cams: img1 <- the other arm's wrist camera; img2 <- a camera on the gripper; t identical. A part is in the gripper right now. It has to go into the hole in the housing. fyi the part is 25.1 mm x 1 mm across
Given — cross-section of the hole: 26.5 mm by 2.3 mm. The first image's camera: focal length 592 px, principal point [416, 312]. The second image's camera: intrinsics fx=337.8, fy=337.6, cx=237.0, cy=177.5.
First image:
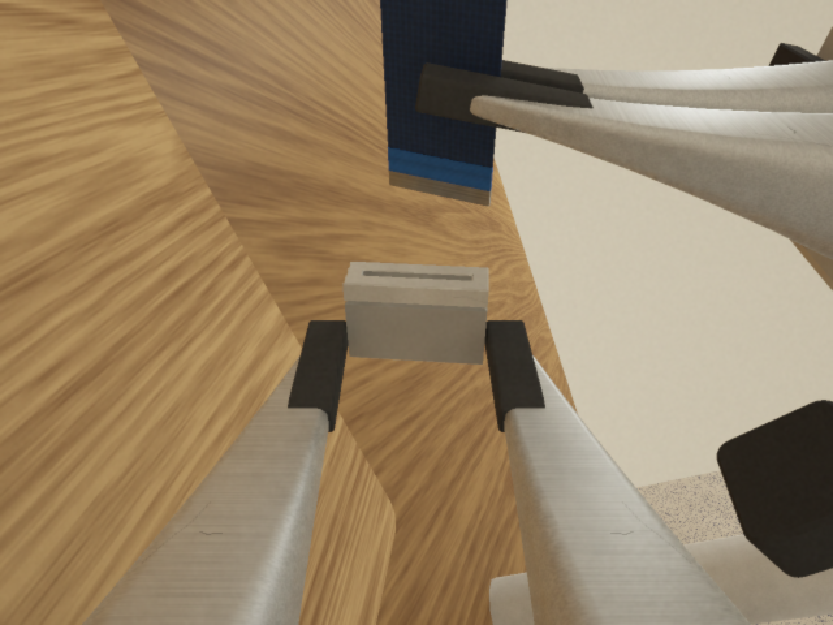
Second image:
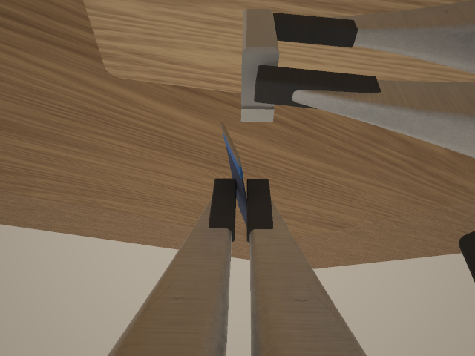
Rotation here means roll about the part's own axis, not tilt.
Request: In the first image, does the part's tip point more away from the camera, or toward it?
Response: away
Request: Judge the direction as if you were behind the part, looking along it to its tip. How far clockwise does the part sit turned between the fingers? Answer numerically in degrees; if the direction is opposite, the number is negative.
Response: 17
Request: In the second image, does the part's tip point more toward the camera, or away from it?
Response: toward
